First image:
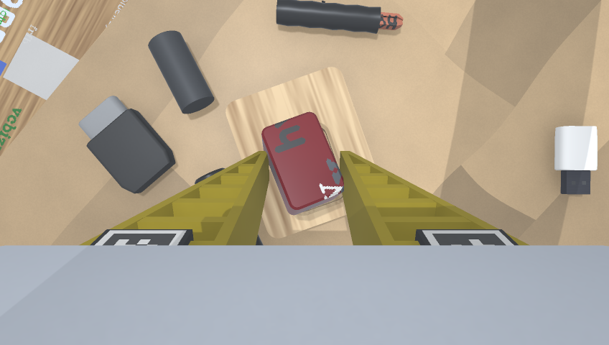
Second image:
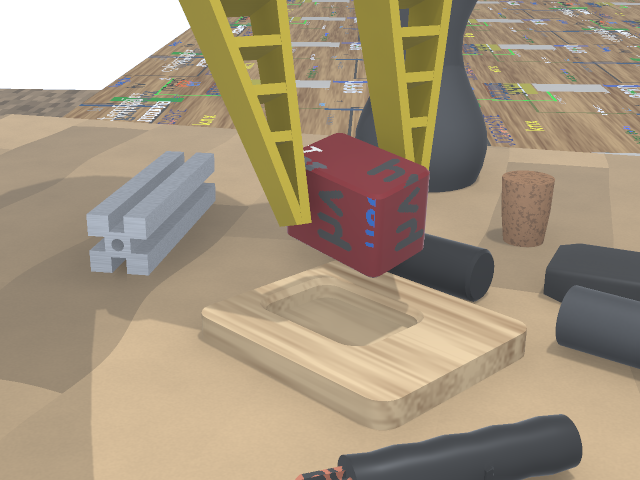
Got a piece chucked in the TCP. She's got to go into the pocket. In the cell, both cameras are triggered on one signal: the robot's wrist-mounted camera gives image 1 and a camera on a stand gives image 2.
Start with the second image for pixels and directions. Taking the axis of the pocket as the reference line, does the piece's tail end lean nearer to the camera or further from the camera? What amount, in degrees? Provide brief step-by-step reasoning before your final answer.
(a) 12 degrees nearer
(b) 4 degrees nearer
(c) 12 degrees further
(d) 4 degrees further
If it were straight, the piece would be seen about 70° from end-on
It's seen about 58° from end-on
Its tail end leans 70 - 58 = 12° nearer to the camera, so its bottom points further from the camera
Answer: a
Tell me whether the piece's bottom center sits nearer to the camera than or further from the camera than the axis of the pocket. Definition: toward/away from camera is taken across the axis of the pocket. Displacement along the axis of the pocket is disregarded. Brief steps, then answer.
Bottom at (354, 241), pocket at (340, 309)
Gap along the axis ≈ 18.9 mm
Pushed straight in, it lands at (353, 303)
Its miss has a component of 5.6 px further from the camera
Scale that way ≈ 1.45 px/mm
Offset = 5.6 / 1.45 = 3.9 mm
Answer: further
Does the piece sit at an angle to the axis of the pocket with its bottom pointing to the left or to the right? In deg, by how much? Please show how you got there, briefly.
Bottom at (354, 241)
20 mm back along its center line: (356, 178)
If it were straight, that would be at (355, 172)
The difference has a component of 1.0 px to the right
At about 3.7 px/mm, that's 1.0 / 3.7 = 0.3 mm
Its tail end leans asin(0.3 / 20) = 1° that way, so its bottom points to the left
Answer: left, 1 degree
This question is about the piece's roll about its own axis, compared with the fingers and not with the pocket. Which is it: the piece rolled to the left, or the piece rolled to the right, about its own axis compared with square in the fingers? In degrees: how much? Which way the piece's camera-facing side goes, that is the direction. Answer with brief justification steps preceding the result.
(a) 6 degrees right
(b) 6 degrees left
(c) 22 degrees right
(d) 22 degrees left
Across its bottom, its midline runs from (312, 221) to (398, 264)
Square in the fingers, that would run from (330, 215) to (380, 271)
So it's rolled about 22° to the right
Answer: c
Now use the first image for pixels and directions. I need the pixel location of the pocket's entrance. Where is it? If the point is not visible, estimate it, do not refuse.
(309, 168)
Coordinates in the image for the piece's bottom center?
(299, 172)
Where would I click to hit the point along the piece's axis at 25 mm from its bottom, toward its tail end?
(303, 159)
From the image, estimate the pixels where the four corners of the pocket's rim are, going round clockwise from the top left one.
(270, 141), (322, 122), (349, 196), (296, 215)
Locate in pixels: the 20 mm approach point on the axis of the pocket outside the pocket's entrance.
(310, 167)
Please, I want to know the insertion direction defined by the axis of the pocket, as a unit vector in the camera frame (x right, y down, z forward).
[0.00, 0.01, 1.00]
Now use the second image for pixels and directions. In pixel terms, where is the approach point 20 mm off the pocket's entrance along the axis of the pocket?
(341, 242)
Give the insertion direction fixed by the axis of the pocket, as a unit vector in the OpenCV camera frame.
[0.00, 0.94, 0.34]
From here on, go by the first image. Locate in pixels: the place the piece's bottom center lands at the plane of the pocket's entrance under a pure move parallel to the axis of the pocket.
(299, 172)
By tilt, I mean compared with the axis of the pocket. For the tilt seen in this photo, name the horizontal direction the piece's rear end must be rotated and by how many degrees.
Left, 4°
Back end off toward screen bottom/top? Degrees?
Toward screen top, 11°
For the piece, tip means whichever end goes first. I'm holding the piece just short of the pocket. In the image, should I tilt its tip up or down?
Up
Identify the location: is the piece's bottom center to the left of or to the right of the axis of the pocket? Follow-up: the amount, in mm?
left, 4.9 mm
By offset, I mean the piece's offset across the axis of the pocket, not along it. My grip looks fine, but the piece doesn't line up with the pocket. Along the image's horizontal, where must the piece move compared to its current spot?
To the right of it.
